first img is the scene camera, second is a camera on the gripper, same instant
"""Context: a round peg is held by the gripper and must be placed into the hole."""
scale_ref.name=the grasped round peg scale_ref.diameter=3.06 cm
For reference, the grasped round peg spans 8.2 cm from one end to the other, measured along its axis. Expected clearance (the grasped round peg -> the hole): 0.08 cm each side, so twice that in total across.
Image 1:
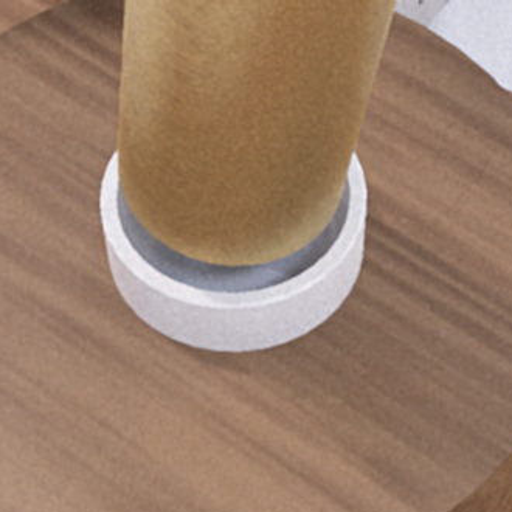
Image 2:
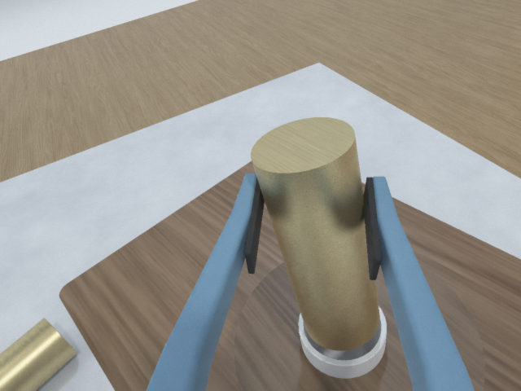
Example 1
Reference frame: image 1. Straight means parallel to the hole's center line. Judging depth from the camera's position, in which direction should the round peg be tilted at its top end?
Away from the camera's position
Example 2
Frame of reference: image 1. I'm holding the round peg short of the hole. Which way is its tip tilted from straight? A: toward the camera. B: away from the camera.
B
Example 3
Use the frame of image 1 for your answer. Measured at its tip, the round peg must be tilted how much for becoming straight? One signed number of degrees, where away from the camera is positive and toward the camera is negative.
-4°
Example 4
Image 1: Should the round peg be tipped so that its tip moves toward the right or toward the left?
Its tip should move toward the right.
